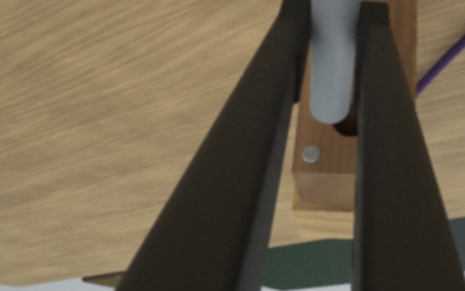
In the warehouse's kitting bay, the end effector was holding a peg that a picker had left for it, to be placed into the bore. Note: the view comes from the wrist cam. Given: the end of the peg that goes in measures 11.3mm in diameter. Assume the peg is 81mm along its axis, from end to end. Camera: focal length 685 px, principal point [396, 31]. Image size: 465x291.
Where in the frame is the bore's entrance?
[350, 118]
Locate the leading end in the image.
[329, 106]
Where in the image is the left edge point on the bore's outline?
[331, 120]
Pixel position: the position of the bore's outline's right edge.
[369, 116]
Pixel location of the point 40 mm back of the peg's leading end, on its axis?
[334, 21]
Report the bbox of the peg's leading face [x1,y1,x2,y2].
[309, 89, 349, 123]
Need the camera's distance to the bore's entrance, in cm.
21.4 cm
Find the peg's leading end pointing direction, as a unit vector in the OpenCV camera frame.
[-0.11, 0.60, 0.79]
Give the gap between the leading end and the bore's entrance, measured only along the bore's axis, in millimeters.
15.3 mm
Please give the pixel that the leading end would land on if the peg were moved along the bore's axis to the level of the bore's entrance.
[332, 126]
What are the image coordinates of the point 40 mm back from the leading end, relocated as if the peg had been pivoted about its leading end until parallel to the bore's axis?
[320, 36]
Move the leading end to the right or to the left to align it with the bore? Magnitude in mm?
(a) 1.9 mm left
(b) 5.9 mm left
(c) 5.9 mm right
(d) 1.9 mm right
c
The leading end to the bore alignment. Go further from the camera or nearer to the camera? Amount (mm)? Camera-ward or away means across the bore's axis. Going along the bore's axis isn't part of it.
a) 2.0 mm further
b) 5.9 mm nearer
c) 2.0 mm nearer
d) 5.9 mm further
a
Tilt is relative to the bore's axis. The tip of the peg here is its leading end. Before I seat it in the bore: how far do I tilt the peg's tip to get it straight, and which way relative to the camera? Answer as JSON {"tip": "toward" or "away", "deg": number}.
{"tip": "away", "deg": 6}
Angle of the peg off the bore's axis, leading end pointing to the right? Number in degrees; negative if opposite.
-5
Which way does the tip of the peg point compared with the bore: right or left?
Left
